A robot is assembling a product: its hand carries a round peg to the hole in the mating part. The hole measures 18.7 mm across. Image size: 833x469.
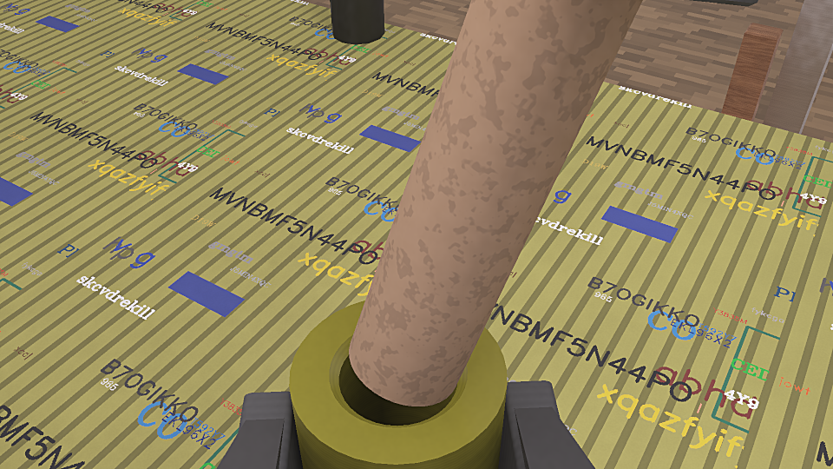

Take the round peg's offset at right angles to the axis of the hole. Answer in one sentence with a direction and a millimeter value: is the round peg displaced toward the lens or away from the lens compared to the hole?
It is displaced 2 mm toward the lens.
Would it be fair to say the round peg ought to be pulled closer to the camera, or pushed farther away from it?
pushed
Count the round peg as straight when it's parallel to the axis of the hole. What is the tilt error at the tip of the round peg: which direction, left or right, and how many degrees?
Left, 18°
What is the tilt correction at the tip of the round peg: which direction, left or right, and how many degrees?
Right, 18°
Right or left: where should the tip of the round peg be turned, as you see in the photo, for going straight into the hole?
right
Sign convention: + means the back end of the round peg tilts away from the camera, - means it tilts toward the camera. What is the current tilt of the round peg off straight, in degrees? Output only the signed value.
+3
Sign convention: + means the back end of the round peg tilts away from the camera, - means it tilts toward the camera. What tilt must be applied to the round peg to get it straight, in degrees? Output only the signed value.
-3
